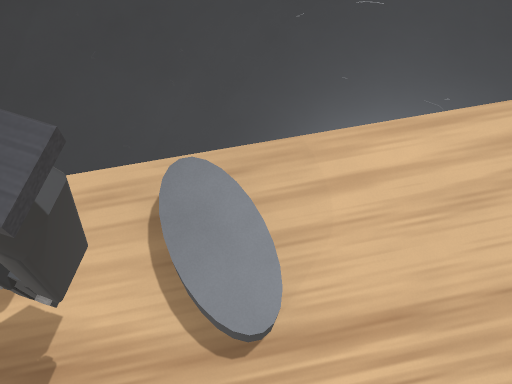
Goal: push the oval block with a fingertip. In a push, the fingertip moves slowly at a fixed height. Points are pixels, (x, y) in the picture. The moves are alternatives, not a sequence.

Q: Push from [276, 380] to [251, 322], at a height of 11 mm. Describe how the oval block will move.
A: It slides along with almost no turn.

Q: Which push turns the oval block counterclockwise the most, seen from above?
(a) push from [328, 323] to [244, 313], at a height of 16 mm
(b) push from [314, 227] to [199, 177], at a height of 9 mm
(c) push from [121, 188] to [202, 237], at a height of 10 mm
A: (b)

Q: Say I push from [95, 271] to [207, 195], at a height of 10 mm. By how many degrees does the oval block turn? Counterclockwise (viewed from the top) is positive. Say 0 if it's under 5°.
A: -40

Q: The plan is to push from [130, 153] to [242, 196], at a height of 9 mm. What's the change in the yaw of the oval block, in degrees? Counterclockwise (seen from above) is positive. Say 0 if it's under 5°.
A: -34

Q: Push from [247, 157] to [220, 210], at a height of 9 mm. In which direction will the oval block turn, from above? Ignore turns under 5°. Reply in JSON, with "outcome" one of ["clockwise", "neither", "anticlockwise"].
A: {"outcome": "anticlockwise"}
